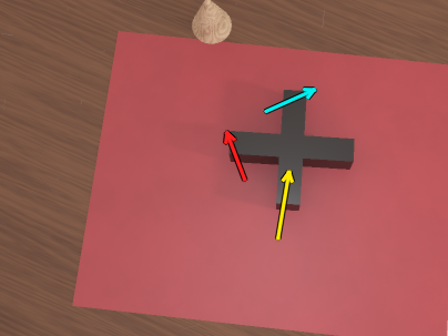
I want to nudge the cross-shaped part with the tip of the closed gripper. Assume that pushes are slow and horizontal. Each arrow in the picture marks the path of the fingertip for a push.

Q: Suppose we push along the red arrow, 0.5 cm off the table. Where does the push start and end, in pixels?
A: From [244, 179] to [226, 132]

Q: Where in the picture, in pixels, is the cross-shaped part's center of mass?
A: [291, 150]

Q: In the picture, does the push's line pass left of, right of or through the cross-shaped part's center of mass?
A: Left of it

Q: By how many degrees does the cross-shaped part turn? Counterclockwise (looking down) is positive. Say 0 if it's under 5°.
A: -28
